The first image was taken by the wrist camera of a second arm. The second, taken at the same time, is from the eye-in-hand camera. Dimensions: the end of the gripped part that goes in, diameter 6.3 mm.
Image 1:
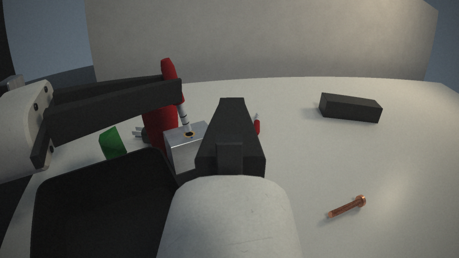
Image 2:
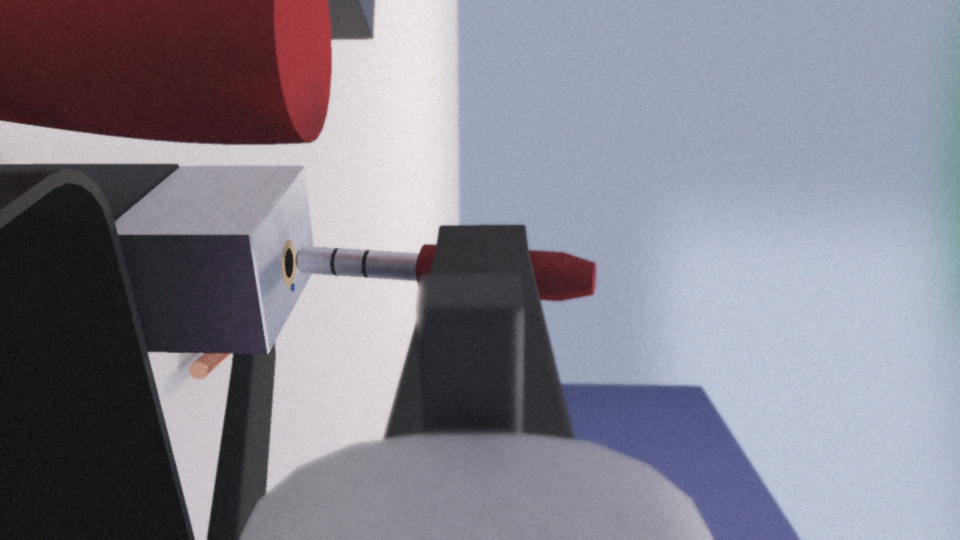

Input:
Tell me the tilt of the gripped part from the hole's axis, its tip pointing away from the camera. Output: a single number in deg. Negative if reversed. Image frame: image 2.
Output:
+11
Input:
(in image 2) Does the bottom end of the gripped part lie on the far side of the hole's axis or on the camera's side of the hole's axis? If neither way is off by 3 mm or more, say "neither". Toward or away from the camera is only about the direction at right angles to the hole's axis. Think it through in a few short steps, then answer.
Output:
Image 2: tip at (299, 259), hole at (288, 263)
Image 1: tip at (188, 130), hole at (189, 134)
Let g be the gap along the axis, d the offset away from image 2's camera, and s the offset downward in image 2
s ≈ -0.9 mm
In image 2 it looks 2.5 mm out along the axis: 0.96 g + 0.29 d = 2.5
In image 1 it looks -0.3 mm across the axis (right is positive): 0.99 d - 0.15 s = -0.3
Solving: g = 2.7 mm, d = -0.4 mm
Answer: neither
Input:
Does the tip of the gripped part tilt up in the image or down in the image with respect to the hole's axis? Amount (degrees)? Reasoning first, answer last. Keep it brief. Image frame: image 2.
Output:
Tip at (299, 259)
50 mm back along its center line: (512, 273)
If it were straight, that would be at (517, 260)
The difference has a component of 12.8 px down in the image
At about 4.55 px/mm, that's 12.8 / 4.55 = 2.8 mm
Its back end leans asin(2.8 / 50) = 3° that way, so its tip points up in the image
Answer: up, 3°
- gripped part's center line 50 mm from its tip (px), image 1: (171, 80)
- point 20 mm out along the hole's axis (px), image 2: (374, 263)
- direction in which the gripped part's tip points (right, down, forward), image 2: [-0.97, -0.06, 0.25]
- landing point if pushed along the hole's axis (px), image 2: (288, 259)
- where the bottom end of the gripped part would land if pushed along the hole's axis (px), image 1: (188, 133)
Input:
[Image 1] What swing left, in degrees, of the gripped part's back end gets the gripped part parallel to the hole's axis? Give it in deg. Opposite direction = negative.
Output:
-11
